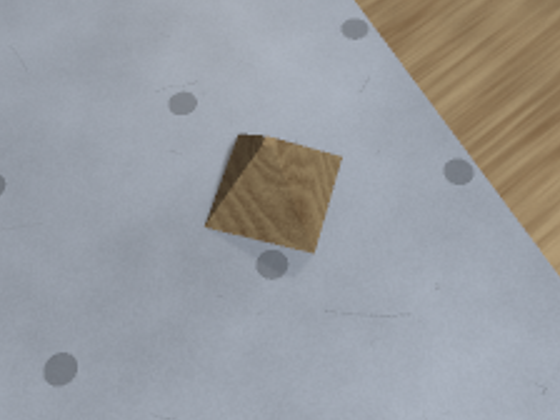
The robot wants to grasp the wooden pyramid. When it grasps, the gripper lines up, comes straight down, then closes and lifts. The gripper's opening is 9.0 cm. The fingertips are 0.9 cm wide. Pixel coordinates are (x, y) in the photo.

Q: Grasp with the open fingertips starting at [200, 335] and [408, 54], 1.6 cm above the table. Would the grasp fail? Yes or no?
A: Yes
